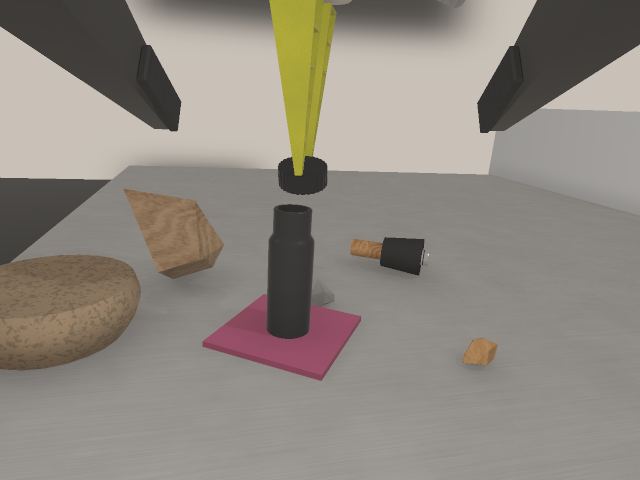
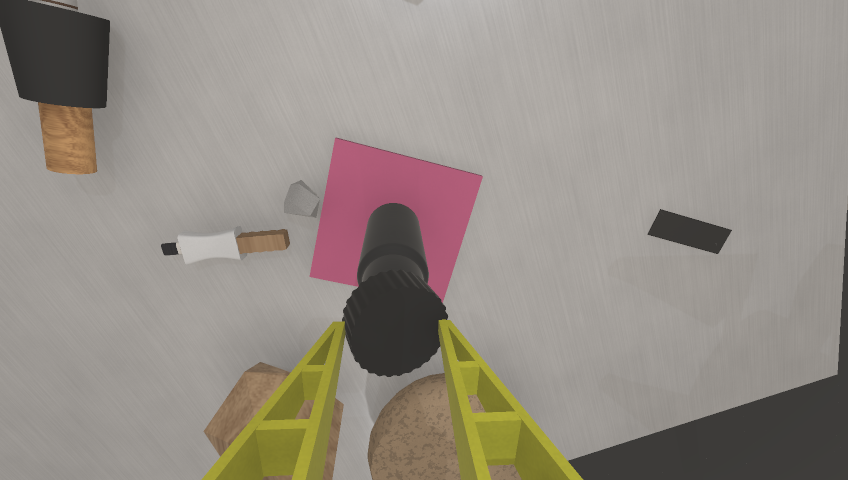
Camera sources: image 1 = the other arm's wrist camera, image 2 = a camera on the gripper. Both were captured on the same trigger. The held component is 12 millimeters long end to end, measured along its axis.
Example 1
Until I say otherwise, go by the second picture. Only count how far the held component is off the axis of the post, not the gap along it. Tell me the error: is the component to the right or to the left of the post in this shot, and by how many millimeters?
To the left, 1.1 millimeters
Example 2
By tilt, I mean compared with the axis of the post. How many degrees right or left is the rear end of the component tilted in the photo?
17.9° right.
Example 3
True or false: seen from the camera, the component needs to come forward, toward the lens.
False
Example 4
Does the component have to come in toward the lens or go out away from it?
out
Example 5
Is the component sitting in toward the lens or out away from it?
in
